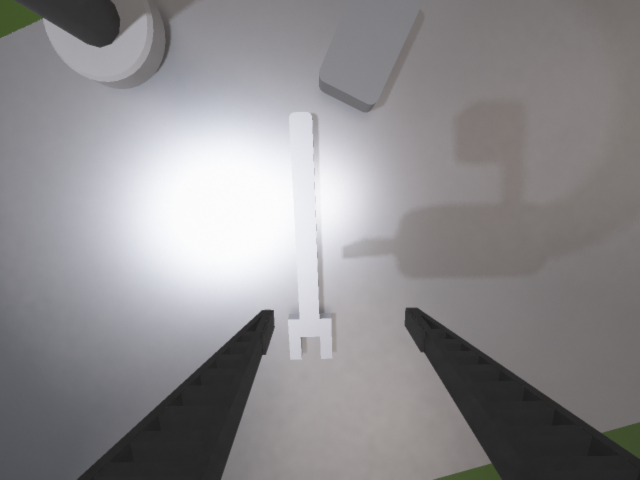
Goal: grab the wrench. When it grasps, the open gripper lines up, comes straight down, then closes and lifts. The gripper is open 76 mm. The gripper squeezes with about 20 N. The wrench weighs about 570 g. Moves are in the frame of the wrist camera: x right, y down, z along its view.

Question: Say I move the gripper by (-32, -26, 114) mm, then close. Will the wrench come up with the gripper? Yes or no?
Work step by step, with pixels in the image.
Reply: Open fingertips: (262, 258) and (337, 257)
Their height above the table: 7 mm
Way in: clear.
The fingers overlap it by 6 mm from their tips.
Width at the pads: 20 mm
Once gripped, the pads press on it head-on.
Weight: about 570 g
Center of mass: (307, 257), 1 mm horizontally from the middle of where it's gripped
The pads can hold that.
Answer: Yes

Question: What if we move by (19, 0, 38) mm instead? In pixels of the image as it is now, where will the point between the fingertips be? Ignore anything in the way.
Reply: (361, 301)

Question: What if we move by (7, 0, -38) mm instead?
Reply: (361, 343)
